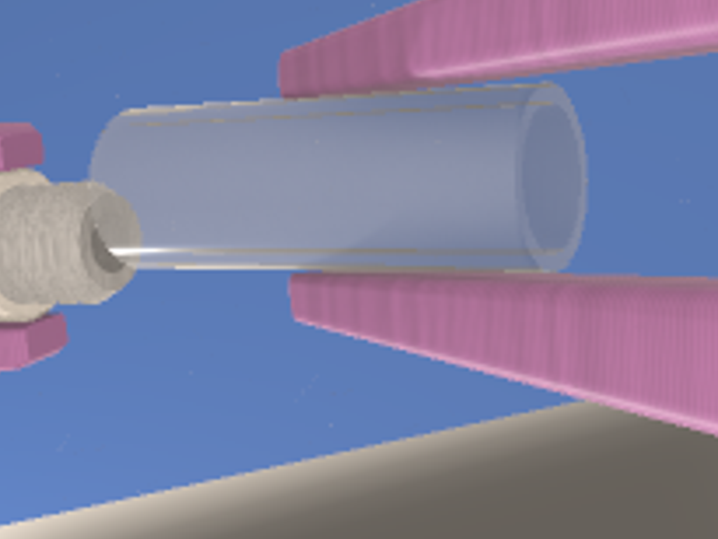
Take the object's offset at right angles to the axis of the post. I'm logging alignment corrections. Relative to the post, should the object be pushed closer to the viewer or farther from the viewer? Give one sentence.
It should be pushed closer to the viewer.
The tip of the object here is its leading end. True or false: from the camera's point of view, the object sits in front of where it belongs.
False
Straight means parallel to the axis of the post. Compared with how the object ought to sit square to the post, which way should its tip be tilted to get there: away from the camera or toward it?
Toward it
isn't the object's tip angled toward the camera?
no
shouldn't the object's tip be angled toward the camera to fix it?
yes
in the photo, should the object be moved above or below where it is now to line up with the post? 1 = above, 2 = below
2
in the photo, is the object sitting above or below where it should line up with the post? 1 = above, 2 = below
1
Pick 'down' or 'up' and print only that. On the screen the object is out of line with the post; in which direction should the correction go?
down
